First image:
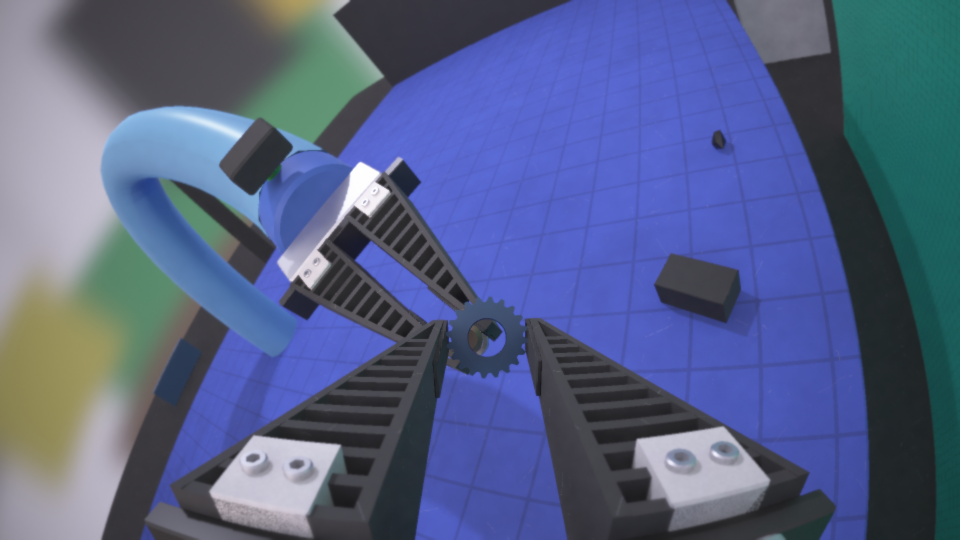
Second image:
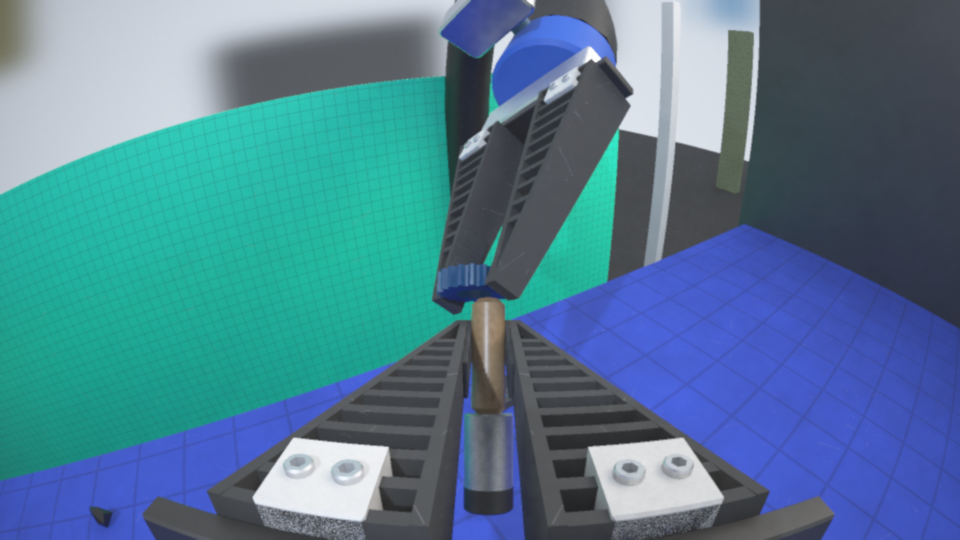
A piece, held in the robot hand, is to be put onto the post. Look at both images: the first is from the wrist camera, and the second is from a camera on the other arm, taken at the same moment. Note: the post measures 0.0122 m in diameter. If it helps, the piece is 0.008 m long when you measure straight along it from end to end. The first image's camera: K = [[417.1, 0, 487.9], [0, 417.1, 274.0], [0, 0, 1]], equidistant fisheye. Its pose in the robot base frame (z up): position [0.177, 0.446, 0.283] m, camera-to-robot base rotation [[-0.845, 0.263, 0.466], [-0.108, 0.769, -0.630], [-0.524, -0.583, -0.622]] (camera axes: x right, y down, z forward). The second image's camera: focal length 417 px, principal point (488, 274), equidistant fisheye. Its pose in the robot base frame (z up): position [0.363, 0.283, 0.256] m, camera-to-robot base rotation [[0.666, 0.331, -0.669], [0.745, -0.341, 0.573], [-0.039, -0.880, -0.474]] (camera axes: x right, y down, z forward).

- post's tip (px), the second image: (488, 300)
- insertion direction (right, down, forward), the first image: [0.00, 0.17, 0.99]
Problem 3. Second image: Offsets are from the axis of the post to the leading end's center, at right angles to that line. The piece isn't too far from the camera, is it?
Yes, it is.
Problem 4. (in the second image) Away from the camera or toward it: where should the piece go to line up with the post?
Toward it
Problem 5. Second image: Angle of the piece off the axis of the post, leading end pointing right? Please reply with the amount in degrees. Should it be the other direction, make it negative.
0
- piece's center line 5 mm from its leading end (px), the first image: (487, 337)
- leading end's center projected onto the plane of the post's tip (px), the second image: (474, 303)
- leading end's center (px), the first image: (487, 337)
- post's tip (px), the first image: (466, 339)
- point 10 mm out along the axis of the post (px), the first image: (465, 339)
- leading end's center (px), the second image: (474, 294)
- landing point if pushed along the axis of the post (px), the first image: (487, 338)
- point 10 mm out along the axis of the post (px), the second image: (488, 274)
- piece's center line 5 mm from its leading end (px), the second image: (474, 281)
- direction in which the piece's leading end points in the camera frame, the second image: [0.00, 0.96, -0.28]
